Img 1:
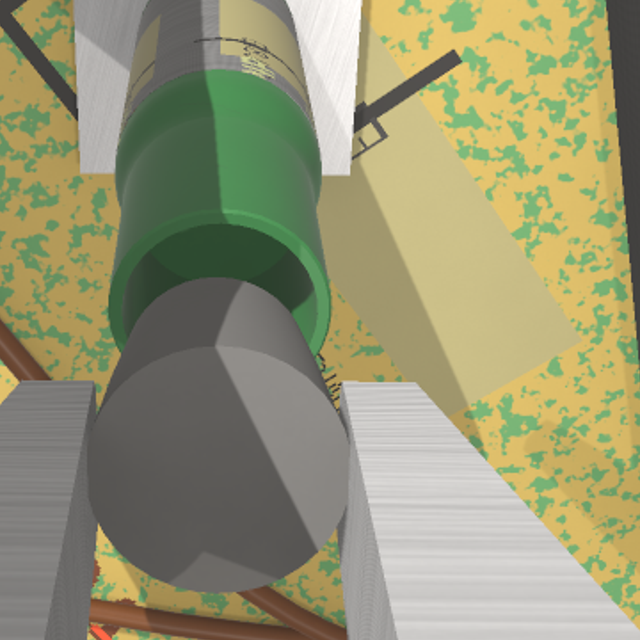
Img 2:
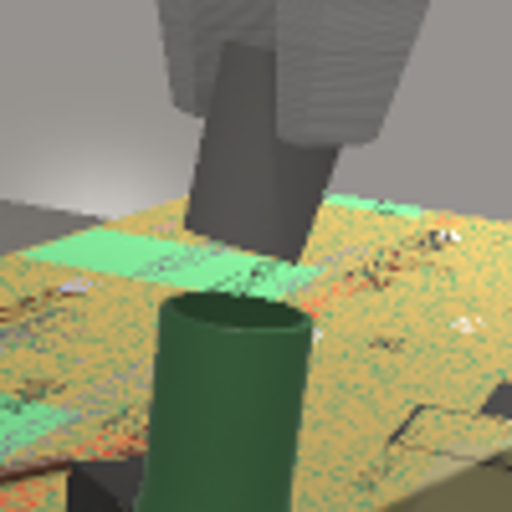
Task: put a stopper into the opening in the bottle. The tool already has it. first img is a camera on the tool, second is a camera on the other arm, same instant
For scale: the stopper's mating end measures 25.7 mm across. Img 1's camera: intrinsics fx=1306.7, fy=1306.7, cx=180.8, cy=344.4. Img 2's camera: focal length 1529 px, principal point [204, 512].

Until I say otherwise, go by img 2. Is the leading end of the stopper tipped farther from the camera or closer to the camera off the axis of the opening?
closer
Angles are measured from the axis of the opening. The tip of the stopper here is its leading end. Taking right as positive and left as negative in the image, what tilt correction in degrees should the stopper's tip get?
10°
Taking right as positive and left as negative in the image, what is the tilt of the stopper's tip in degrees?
-10°
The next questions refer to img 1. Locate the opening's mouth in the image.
[219, 313]
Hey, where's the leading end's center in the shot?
[216, 365]
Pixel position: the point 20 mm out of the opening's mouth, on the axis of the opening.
[220, 390]
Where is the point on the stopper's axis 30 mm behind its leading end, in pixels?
[217, 454]
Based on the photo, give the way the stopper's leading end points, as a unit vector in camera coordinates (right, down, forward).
[0.02, -0.30, 0.95]
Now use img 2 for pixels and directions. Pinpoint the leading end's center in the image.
[240, 245]
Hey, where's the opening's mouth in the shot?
[237, 310]
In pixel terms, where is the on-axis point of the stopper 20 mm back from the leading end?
[270, 141]
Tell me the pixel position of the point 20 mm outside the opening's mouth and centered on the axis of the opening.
[250, 207]
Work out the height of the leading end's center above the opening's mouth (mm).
12.7 mm
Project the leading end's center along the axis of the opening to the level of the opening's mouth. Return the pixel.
[233, 310]
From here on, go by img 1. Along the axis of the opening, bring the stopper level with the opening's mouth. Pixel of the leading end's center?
[215, 318]
